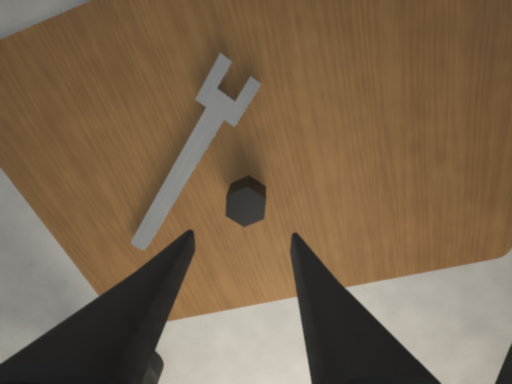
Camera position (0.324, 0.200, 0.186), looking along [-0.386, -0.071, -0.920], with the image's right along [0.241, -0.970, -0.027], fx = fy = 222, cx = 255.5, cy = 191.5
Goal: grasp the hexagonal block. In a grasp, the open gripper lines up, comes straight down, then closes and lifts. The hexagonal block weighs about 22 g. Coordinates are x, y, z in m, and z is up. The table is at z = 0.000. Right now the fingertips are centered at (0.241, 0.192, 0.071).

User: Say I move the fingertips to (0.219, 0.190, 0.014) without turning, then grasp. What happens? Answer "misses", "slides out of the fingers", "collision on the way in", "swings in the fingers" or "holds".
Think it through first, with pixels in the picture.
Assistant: Open fingertips: (211, 222) and (277, 224)
Their height above the table: 0.014 m
Way in: clear.
The fingers overlap it by 0.013 m from their tips.
They meet a corner or a slope.
That's too steep for friction to hold.
Answer: slides out of the fingers
